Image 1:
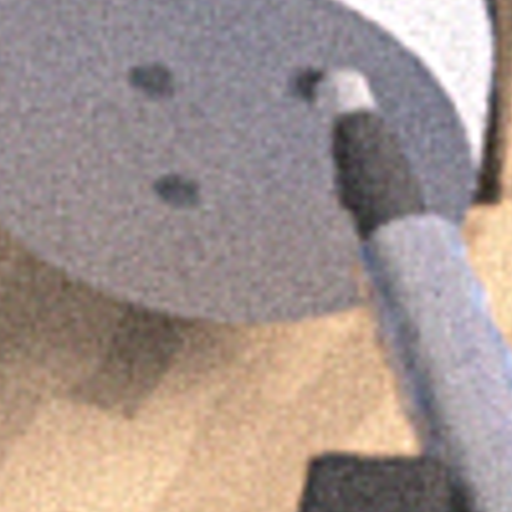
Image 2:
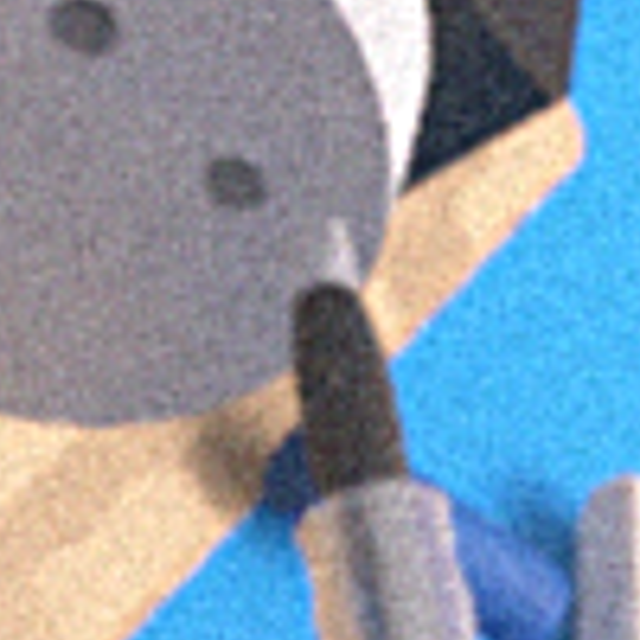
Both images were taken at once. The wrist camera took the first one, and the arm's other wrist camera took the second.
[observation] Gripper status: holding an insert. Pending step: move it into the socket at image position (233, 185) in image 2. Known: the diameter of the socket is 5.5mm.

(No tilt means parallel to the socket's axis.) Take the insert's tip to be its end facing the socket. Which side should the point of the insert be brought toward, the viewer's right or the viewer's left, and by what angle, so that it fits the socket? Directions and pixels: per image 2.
The viewer's right, 23°
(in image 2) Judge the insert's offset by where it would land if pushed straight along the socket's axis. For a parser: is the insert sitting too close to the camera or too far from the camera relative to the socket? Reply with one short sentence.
It is too close to the camera.
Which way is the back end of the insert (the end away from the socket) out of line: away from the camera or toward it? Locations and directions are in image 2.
Away from the camera
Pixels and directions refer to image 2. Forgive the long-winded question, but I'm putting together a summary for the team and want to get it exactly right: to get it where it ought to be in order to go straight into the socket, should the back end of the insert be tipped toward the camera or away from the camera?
Toward
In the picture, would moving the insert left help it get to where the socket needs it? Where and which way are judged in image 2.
Yes
